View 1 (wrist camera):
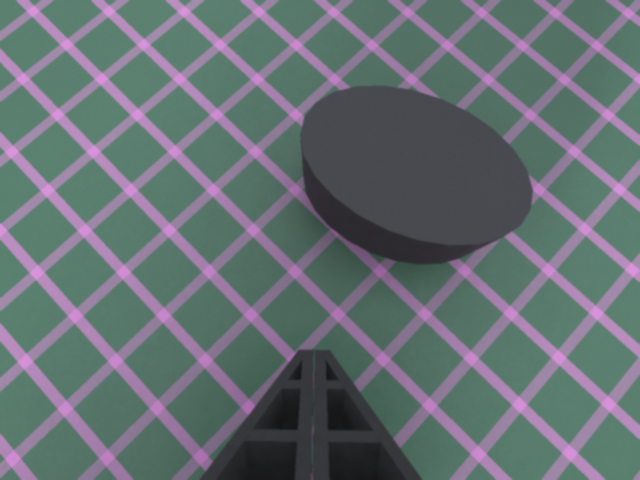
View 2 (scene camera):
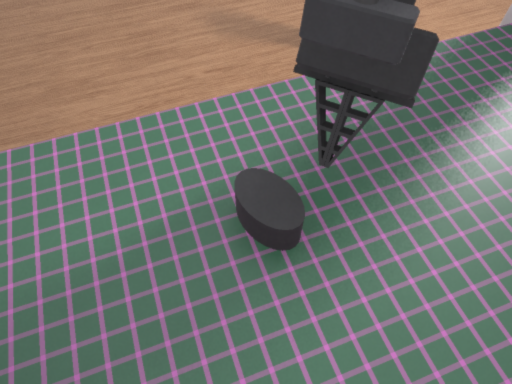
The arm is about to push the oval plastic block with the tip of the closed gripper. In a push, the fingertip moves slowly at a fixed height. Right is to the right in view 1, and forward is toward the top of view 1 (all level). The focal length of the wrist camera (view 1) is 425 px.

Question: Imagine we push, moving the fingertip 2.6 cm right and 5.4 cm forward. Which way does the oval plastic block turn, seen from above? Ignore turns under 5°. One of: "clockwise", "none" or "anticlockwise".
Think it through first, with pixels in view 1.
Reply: The push goes from (313, 377) to (404, 179).
In view 1, it goes mostly up.
The center of mass is at (402, 183). Projected to the push's height, it's at (407, 175).
The push's line passes through the center of mass.
Pushing up, through the center of mass, slides it with almost no turn.
Answer: none
